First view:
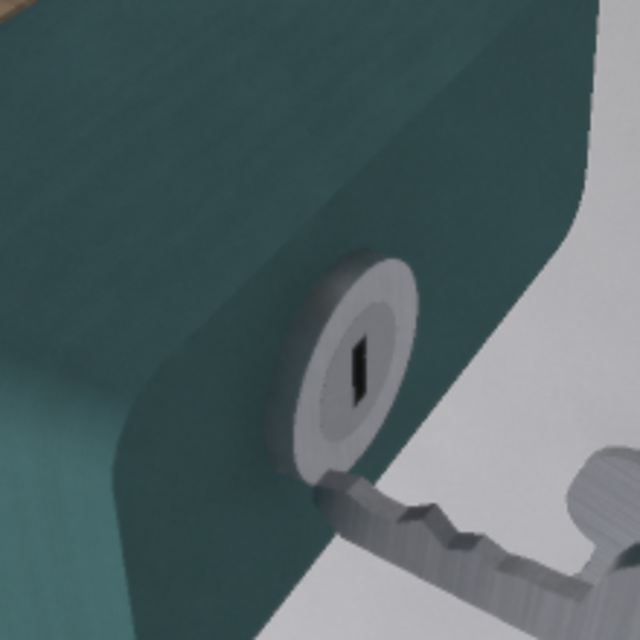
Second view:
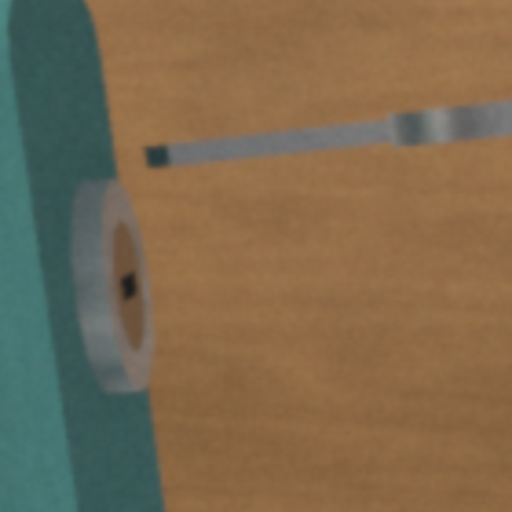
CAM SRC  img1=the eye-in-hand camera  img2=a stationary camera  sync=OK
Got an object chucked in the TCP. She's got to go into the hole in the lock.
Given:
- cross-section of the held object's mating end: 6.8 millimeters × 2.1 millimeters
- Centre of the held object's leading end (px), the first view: (320, 485)
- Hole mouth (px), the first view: (359, 371)
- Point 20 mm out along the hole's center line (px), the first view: (567, 444)
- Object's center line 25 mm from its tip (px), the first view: (589, 623)
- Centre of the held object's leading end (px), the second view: (148, 157)
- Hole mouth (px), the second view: (128, 286)
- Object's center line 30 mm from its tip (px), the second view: (455, 123)
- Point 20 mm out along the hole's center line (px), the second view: (336, 274)
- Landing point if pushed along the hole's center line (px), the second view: (108, 159)
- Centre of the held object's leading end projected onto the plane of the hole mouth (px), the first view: (280, 470)
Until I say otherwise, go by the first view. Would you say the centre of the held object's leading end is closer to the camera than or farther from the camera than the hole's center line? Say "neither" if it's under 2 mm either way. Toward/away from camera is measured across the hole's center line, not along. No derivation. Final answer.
Closer
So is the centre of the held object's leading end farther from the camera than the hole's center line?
No
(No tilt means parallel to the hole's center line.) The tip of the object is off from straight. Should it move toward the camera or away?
away
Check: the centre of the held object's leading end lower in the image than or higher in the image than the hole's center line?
Lower
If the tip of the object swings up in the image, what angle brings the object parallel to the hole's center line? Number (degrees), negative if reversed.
-6.5
